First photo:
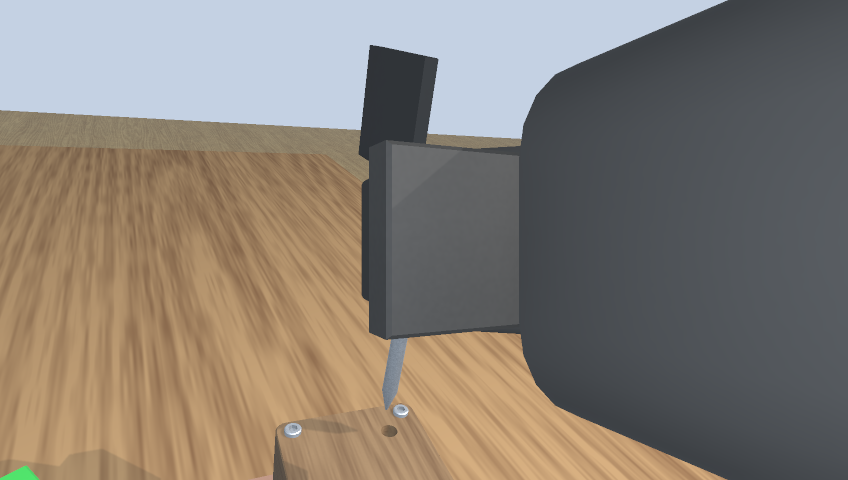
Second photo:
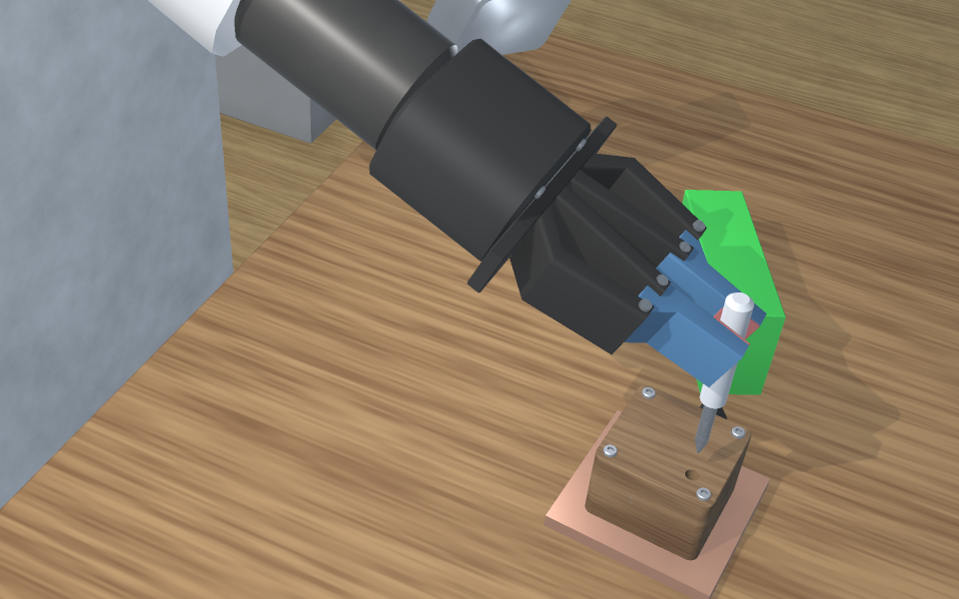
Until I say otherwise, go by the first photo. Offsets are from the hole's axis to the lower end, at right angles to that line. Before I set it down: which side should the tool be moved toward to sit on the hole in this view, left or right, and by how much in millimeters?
Right, 2.1 millimeters
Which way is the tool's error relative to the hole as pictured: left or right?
Left
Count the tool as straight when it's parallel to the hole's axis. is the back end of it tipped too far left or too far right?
right
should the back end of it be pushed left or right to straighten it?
left
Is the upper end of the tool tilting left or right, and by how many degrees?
Right, 2 degrees
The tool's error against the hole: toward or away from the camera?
Toward
